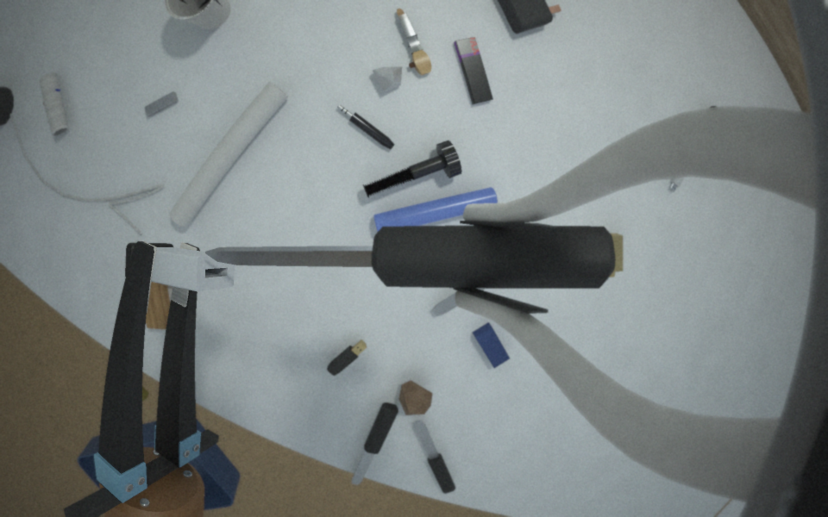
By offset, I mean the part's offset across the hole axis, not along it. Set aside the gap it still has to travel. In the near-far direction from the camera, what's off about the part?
It's too near the camera.
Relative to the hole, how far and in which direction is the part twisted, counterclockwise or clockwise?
It's twisted 25° clockwise.
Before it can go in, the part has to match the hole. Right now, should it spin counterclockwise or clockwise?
counterclockwise
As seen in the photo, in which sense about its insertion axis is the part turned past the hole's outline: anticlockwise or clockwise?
clockwise
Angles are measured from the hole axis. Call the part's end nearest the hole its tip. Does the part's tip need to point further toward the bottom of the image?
No
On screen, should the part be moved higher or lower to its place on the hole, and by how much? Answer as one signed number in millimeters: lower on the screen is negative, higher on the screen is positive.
-5 mm
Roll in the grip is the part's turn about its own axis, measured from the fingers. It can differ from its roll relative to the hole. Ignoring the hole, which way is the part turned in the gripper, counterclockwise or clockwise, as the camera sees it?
It's turned clockwise in the gripper.
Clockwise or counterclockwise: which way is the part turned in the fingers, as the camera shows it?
clockwise
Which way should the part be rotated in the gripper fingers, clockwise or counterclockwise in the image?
Counterclockwise
